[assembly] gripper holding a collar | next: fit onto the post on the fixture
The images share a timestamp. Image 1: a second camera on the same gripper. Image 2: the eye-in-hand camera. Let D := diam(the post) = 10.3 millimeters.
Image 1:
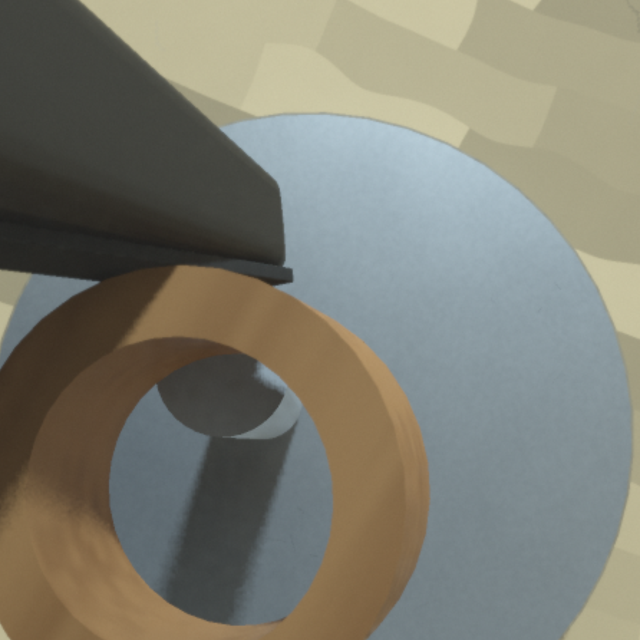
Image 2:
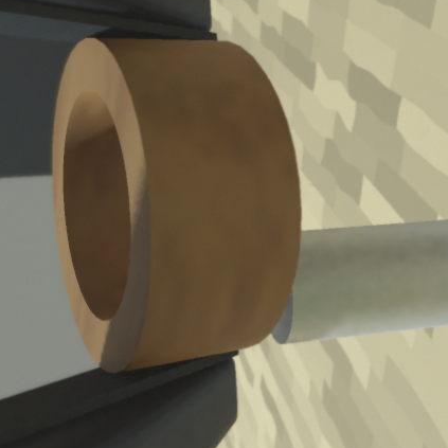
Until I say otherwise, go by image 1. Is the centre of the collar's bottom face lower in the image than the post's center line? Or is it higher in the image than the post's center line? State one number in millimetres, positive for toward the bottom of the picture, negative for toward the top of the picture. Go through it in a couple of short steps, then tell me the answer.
Leading end at [235, 489], post at [222, 369]
Gap along the axis ≈ 4.3 mm
Pushed straight on, it lands at [240, 487]
Its miss has a component of 117.3 px toward the bottom of the picture
Scale that way ≈ 13.14 px/mm
Offset = 117.3 / 13.14 = 8.9 mm
Answer: 8.9

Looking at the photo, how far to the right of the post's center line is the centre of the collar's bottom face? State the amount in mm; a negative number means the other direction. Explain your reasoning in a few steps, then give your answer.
Leading end at [235, 489], post at [222, 369]
Gap along the axis ≈ 4.3 mm
Pushed straight on, it lands at [240, 487]
Its miss has a component of 18.1 px to the right
Scale that way ≈ 13.13 px/mm
Offset = 18.1 / 13.13 = 1.4 mm
Answer: 1.4
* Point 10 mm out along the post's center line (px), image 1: [207, 359]
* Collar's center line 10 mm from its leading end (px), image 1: [187, 497]
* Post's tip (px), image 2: [274, 288]
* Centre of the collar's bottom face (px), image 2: [222, 194]
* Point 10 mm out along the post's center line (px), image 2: [168, 298]
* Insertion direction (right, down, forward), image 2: [0.97, -0.05, 0.25]
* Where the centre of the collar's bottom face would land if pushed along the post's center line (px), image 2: [267, 191]

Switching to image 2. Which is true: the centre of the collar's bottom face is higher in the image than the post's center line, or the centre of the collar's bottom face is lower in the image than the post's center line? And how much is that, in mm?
Higher, 9.0 mm

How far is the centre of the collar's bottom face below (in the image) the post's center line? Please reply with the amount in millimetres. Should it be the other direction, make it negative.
-9.0
